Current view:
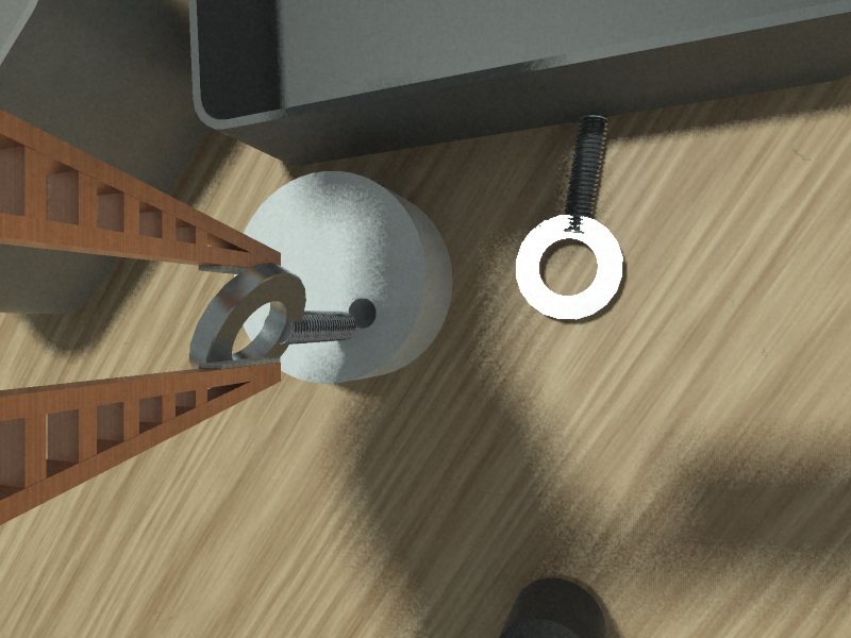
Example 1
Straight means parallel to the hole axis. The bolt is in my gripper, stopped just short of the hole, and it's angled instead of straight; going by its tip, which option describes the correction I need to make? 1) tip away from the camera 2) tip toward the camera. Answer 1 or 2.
1

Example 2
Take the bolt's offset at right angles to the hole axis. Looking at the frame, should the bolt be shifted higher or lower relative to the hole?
Higher

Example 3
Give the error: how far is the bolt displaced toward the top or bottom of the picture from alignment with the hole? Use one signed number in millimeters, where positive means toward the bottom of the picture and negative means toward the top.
+3.6 mm

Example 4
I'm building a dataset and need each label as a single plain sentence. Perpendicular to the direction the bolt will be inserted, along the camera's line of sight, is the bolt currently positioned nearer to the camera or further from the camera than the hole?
It is positioned further from the camera.

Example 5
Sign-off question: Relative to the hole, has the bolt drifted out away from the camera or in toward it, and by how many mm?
Out away from the camera, 4.9 mm

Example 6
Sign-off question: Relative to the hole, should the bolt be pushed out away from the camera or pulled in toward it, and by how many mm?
In toward the camera, 4.9 mm
